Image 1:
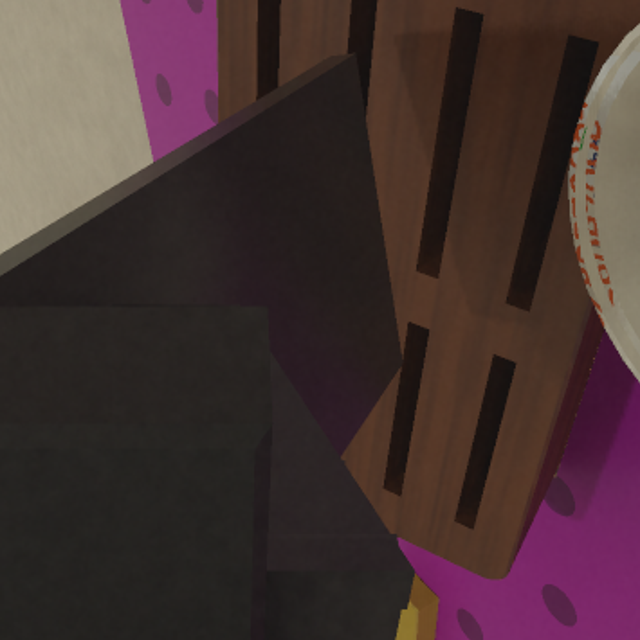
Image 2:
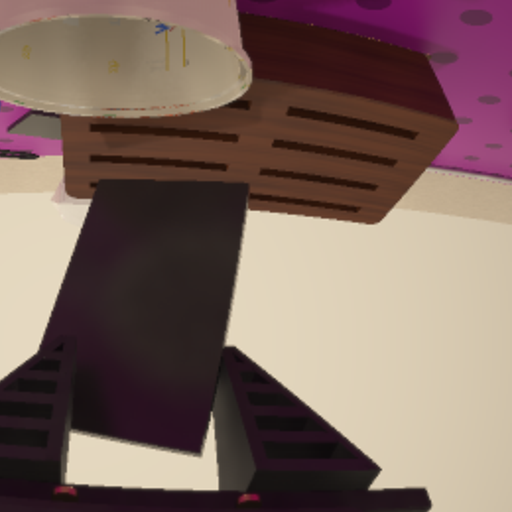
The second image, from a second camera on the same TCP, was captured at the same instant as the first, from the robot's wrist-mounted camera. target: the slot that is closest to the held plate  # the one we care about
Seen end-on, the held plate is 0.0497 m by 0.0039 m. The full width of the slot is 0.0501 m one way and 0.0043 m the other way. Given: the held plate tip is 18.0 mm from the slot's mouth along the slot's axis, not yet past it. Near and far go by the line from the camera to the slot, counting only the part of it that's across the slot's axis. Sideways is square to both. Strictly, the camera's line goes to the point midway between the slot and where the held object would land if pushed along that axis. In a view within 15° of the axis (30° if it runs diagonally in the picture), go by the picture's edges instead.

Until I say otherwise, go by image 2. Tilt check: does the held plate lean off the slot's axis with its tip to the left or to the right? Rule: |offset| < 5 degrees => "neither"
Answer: Right

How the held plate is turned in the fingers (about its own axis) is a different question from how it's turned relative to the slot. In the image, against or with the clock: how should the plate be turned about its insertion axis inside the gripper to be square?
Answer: with the clock

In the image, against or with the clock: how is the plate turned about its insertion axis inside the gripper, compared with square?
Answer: against the clock

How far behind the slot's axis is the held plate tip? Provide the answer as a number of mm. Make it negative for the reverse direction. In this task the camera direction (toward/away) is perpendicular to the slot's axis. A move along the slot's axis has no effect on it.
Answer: 5.1

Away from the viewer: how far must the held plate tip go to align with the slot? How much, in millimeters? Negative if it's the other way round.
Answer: -5.1

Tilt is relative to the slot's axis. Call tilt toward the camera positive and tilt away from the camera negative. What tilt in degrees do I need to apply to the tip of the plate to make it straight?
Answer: +6.6°

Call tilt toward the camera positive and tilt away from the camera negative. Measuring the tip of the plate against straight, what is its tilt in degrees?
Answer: -6.6°

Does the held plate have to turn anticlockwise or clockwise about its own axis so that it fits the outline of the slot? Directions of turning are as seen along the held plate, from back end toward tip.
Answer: Clockwise

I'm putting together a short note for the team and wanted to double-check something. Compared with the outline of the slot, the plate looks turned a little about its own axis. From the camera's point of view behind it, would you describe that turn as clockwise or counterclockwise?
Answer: Counterclockwise
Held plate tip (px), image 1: [369, 217]
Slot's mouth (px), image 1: [446, 156]
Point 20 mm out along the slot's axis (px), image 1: [393, 221]
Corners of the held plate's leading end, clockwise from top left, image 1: [331, 55], [356, 52], [403, 362], [380, 361]
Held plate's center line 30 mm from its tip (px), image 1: [291, 297]
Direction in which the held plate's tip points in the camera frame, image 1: [0.44, -0.40, 0.80]
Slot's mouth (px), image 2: [165, 131]
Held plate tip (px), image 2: [172, 183]
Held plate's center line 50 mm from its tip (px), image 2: [137, 318]
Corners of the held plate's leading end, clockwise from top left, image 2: [99, 179], [249, 182], [250, 190], [102, 186]
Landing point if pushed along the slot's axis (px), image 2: [170, 141]
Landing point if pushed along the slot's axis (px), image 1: [417, 159]

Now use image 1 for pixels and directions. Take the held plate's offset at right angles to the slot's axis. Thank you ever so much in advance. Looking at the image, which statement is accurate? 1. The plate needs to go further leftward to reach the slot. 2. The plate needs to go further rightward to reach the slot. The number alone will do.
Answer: 2

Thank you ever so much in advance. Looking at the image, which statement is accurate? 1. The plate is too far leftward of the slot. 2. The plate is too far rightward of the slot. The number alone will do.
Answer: 1
